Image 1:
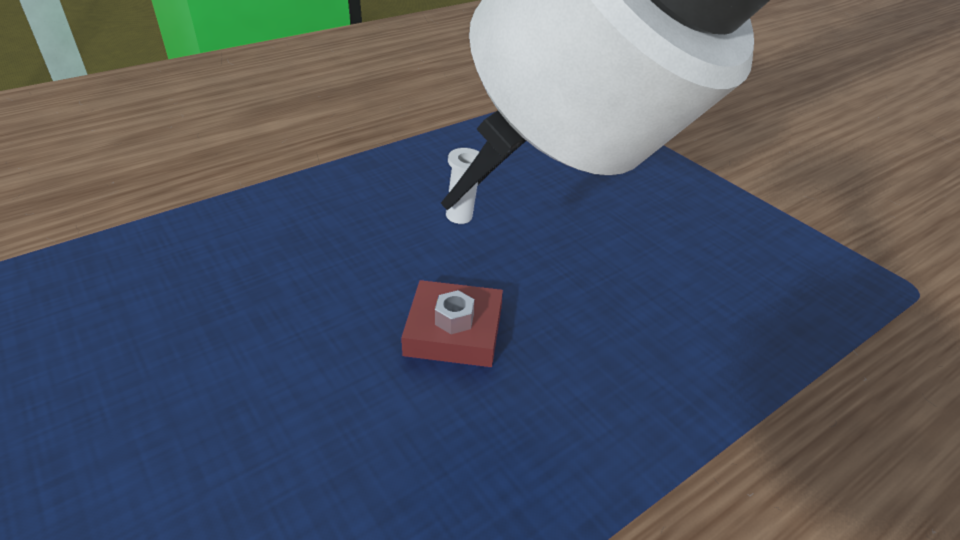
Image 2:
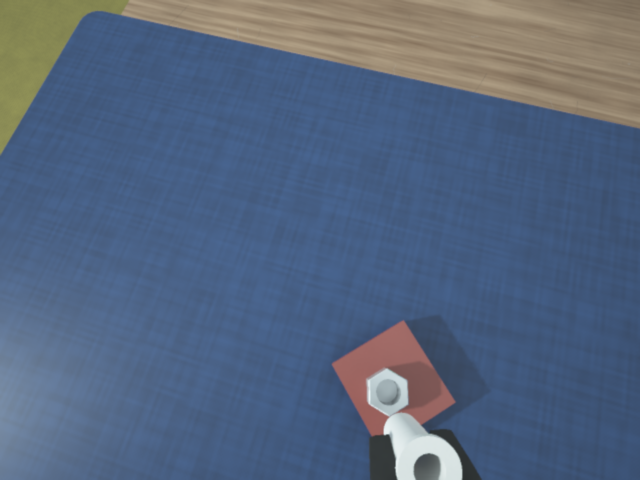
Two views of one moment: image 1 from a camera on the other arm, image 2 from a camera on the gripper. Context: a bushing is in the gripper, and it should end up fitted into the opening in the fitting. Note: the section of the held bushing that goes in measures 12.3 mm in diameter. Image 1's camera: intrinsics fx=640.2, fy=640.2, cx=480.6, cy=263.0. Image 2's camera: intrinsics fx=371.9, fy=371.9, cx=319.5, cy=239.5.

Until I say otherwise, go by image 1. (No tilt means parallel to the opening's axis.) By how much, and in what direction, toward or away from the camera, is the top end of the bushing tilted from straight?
2° toward the camera

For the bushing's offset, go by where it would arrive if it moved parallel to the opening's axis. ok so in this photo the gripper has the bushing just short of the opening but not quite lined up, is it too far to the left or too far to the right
too far to the right

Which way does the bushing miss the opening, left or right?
right

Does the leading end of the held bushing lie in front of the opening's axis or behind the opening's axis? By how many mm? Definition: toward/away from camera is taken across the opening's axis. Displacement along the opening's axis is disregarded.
8 mm in front

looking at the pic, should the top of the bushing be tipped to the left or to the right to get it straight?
left

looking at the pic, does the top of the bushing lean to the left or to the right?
right
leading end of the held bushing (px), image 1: (459, 215)
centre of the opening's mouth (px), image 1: (454, 303)
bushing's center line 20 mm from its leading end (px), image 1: (464, 179)
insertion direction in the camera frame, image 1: [-0.03, 0.77, 0.64]
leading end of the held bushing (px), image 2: (402, 432)
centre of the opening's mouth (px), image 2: (388, 392)
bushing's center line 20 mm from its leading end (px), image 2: (417, 454)
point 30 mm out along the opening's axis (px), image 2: (398, 399)
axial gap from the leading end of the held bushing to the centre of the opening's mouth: 64 mm
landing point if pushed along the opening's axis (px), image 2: (379, 405)
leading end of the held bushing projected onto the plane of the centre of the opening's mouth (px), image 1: (457, 313)

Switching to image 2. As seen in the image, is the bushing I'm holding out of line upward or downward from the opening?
downward

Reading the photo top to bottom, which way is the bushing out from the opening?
Toward the bottom

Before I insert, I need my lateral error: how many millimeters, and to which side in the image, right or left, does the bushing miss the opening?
5 mm, left
